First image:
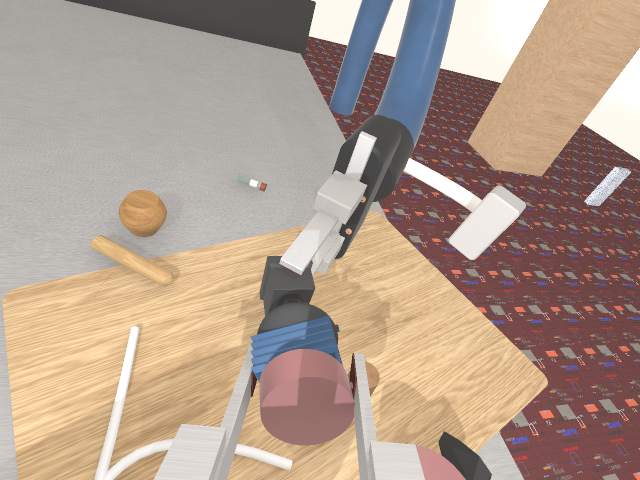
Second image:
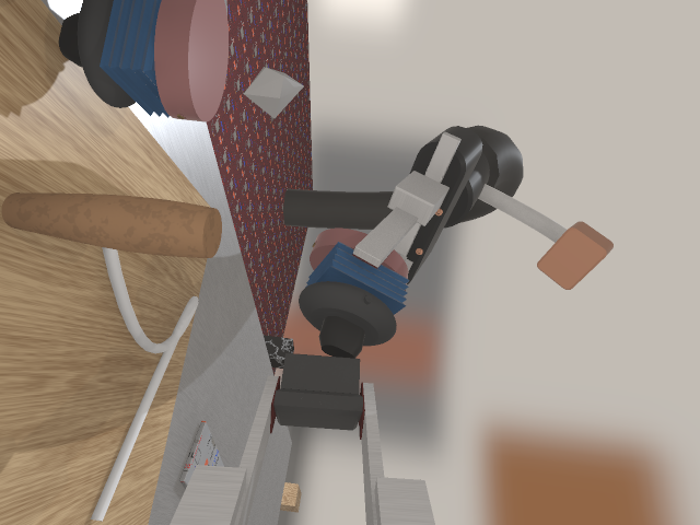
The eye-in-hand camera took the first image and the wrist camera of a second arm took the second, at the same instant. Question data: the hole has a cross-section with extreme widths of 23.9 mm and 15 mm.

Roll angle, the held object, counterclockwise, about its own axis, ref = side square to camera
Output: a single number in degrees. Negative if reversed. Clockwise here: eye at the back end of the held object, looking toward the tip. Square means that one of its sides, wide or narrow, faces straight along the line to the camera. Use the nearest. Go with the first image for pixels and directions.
8
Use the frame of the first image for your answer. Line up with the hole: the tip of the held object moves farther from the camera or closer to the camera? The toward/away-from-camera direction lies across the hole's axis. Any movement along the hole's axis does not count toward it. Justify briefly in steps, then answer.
The first image: tip at (293, 308), hole at (289, 305)
The second image: tip at (337, 353), hole at (322, 365)
Let g be the gap along the axis, d the offset away from the first image's camera, and s the offset to the right in the first image
s ≈ 1.9 mm
In the first image it looks 1.9 mm out along the axis: 0.85 g + 0.53 d = 1.9
In the second image it looks 6.6 mm across the axis (right is positive): -0.96 d + 0.28 s = 6.6
Solving: g = 6.2 mm, d = -6.3 mm
Answer: Farther
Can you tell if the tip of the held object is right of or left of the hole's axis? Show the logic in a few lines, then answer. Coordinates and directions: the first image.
Tip at (293, 308), hole at (289, 305)
Gap along the axis ≈ 6.3 mm
Pushed straight in, it lands at (291, 299)
Its miss has a component of 3.3 px right
Scale that way ≈ 1.78 px/mm
Offset = 3.3 / 1.78 = 1.9 mm
Answer: Right
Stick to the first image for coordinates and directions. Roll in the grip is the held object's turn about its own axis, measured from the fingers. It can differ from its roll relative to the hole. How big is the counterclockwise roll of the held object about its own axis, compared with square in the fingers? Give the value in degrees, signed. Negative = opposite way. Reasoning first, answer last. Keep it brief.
Across its tip, its midline runs from (285, 311) to (302, 306)
Square in the fingers, that would run from (284, 309) to (302, 308)
So it's rolled about 15° counterclockwise
Answer: 15
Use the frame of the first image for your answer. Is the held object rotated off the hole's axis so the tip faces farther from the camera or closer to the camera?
Farther
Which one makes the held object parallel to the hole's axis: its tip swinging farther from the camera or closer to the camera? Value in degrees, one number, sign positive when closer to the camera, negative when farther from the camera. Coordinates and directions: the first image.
11
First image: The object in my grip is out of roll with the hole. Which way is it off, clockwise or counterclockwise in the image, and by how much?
Counterclockwise, by 24°.
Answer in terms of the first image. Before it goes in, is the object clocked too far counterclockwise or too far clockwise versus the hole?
counterclockwise
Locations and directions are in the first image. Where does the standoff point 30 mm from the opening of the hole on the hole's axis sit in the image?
(298, 355)
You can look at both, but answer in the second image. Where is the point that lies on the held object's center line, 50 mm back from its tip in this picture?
(358, 271)
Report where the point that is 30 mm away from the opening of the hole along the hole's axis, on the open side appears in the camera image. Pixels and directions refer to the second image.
(327, 307)
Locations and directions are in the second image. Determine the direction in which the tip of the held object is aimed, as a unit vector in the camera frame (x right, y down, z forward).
[-0.21, 0.73, -0.65]
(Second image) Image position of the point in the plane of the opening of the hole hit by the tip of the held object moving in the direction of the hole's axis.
(337, 366)
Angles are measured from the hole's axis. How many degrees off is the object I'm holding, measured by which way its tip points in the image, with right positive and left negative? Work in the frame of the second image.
-10°
